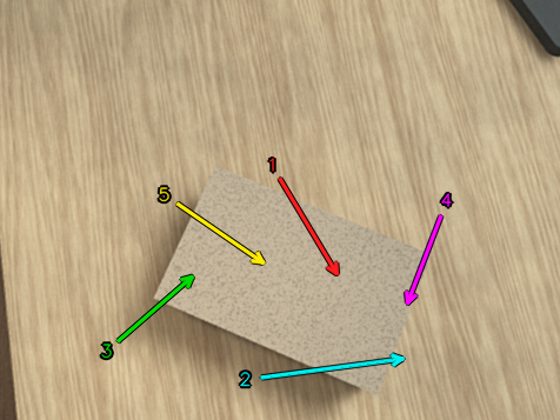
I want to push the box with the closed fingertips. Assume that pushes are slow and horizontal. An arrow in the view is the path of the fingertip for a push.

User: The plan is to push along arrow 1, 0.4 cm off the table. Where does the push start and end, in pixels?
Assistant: From (280, 179) to (336, 273)

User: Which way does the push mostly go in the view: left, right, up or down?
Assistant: down

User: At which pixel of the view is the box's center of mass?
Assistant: (292, 280)

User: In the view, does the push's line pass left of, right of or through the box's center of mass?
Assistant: Right of it

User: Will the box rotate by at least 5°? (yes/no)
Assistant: yes
